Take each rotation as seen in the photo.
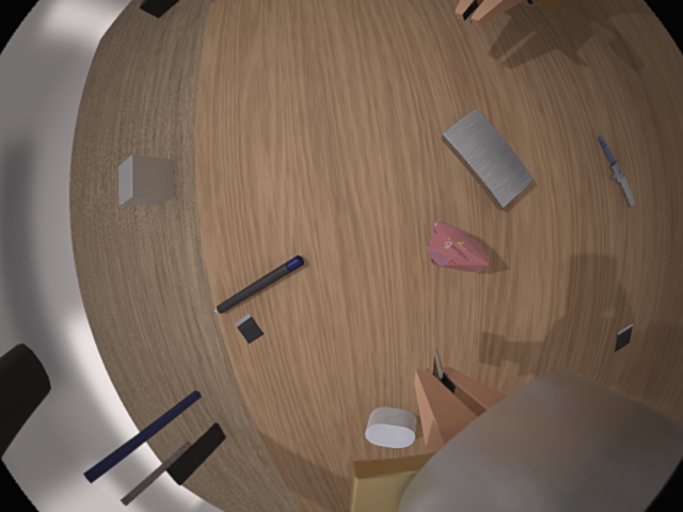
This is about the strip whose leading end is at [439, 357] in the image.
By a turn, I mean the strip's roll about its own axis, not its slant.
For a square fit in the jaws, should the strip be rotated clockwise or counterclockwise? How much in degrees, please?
17 degrees counterclockwise

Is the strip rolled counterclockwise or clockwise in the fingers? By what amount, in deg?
17 degrees clockwise
